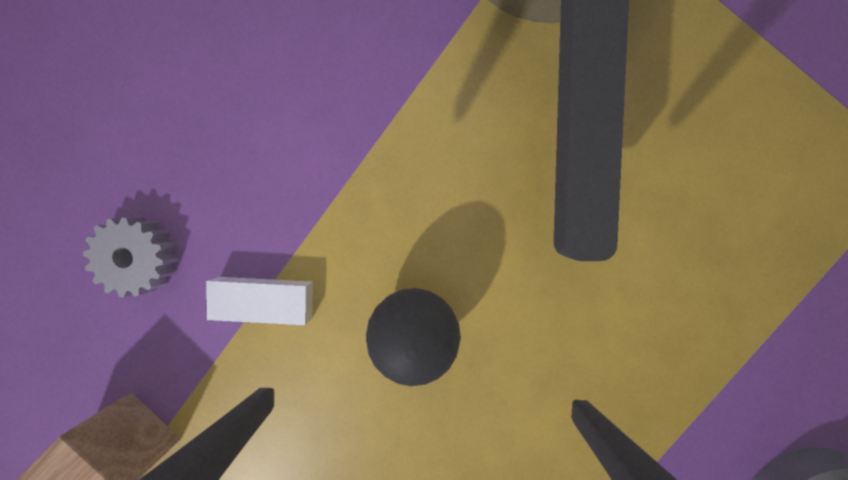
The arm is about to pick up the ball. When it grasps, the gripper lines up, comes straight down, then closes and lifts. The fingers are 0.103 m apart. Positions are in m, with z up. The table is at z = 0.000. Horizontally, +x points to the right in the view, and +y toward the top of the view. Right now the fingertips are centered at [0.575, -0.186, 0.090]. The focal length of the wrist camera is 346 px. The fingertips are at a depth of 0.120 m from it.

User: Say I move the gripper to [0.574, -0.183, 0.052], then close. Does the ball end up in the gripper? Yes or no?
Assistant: No
